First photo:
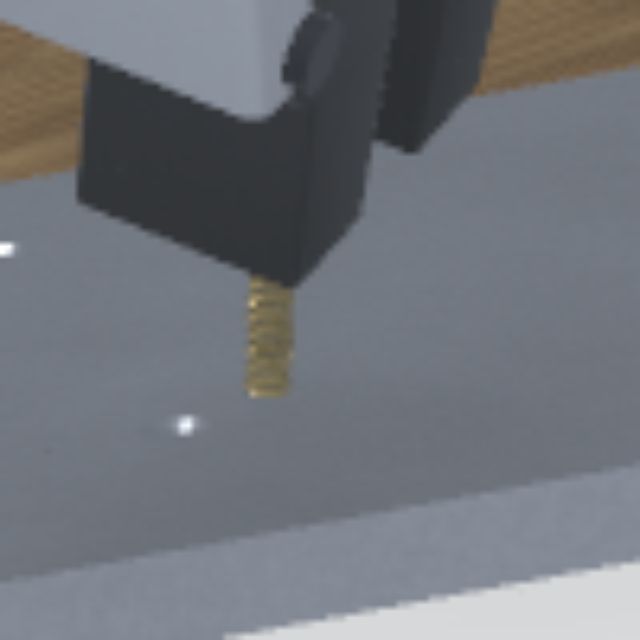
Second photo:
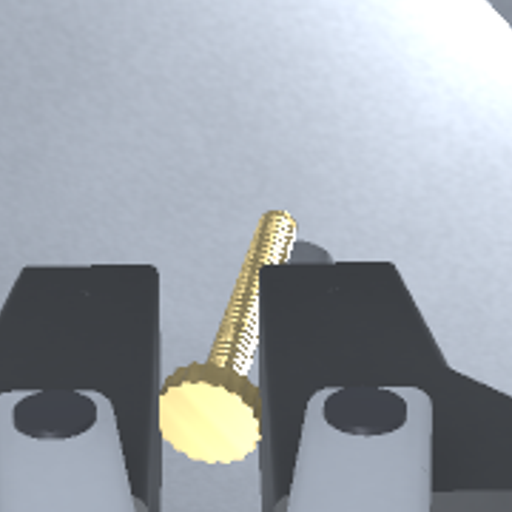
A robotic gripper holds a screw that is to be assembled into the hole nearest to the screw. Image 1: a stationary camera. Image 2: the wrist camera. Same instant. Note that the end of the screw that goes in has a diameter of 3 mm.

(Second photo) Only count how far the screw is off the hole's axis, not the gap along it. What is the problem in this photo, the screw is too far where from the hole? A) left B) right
A
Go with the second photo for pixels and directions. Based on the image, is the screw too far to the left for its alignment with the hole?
Yes
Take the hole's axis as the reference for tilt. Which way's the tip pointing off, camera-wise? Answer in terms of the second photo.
Away from the camera.
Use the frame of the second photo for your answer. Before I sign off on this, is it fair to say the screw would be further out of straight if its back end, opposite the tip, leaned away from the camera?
No
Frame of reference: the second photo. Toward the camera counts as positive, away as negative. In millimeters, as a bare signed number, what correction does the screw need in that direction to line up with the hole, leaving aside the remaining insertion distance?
-5.8
